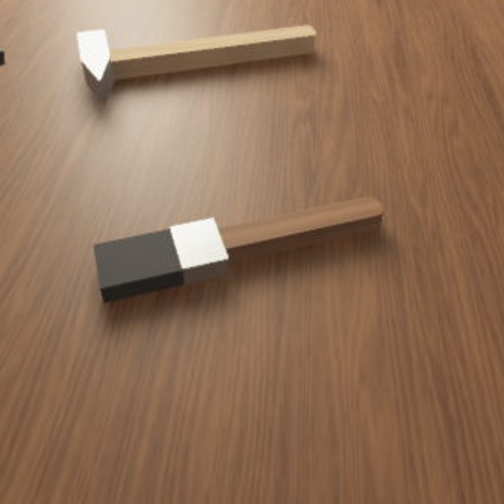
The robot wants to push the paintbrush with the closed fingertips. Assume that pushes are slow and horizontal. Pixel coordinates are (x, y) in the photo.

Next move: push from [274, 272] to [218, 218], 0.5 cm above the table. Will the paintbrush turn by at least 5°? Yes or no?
Yes
